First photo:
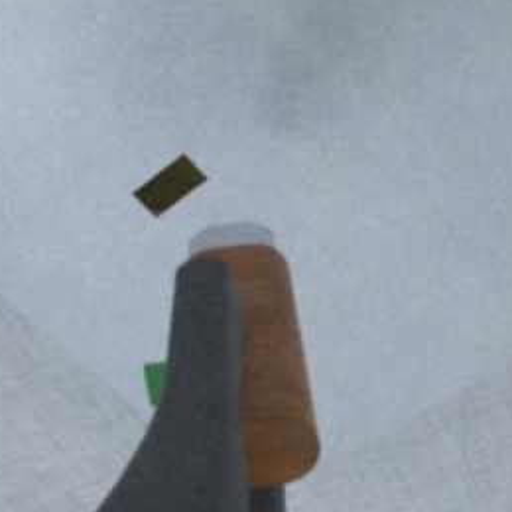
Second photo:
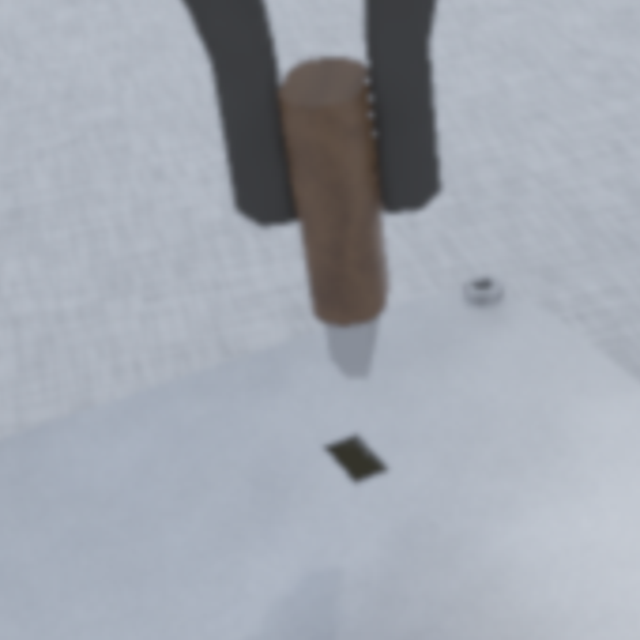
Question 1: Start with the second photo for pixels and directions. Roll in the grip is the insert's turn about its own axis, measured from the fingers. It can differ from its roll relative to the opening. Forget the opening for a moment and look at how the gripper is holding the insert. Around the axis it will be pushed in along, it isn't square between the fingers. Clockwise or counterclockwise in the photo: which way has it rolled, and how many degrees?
clockwise, 10 degrees
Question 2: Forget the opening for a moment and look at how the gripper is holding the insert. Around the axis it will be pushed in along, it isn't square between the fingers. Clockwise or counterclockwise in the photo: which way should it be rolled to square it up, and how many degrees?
counterclockwise, 10 degrees
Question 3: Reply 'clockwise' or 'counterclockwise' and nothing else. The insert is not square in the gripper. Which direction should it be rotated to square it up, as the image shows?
counterclockwise
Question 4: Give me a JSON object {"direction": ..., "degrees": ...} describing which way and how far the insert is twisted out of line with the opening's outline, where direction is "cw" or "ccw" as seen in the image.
{"direction": "cw", "degrees": 34}
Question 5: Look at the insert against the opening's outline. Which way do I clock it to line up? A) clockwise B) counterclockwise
B
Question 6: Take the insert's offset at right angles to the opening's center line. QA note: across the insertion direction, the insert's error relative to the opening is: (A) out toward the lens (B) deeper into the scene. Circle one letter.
A
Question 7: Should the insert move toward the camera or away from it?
away
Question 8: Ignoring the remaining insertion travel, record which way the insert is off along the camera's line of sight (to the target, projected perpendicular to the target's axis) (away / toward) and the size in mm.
Toward, 9.2 mm
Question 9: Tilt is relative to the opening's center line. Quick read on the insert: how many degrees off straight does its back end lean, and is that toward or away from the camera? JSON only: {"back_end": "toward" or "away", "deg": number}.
{"back_end": "toward", "deg": 2}
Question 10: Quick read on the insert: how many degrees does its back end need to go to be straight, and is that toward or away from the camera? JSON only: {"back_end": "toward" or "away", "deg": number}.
{"back_end": "away", "deg": 2}
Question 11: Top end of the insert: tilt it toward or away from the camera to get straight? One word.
away
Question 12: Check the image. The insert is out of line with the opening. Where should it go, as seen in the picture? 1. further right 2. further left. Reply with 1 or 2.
2
